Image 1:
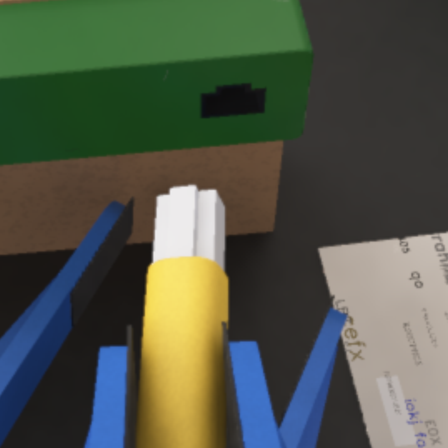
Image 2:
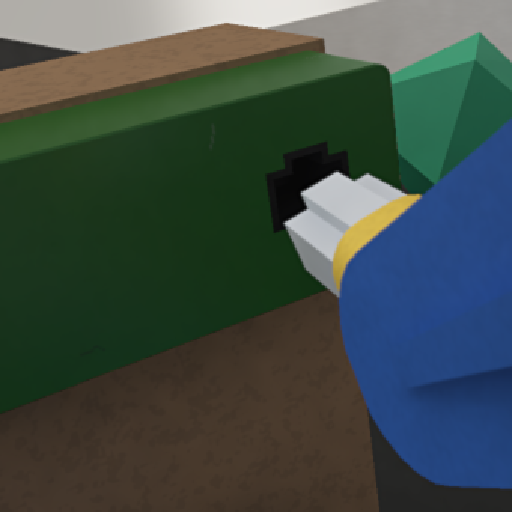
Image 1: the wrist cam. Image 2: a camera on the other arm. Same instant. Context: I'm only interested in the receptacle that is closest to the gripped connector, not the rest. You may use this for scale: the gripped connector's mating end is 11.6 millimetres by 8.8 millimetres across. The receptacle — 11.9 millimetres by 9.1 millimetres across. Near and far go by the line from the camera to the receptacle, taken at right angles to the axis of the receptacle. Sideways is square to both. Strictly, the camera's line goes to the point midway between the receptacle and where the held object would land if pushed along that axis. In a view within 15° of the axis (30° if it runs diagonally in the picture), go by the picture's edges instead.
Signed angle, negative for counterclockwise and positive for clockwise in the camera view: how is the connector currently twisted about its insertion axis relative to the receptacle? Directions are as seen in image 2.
-16.7°
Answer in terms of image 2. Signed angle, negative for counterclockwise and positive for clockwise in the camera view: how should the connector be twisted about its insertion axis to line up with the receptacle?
16.7°
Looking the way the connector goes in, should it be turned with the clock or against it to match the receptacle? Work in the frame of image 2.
With it
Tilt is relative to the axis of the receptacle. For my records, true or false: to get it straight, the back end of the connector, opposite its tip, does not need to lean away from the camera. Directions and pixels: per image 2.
False
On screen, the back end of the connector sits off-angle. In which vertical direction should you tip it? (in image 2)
Up
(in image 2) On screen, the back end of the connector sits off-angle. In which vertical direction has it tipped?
Down
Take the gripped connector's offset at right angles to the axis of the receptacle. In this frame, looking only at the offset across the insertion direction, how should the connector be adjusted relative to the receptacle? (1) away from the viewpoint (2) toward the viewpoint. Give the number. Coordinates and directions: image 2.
1
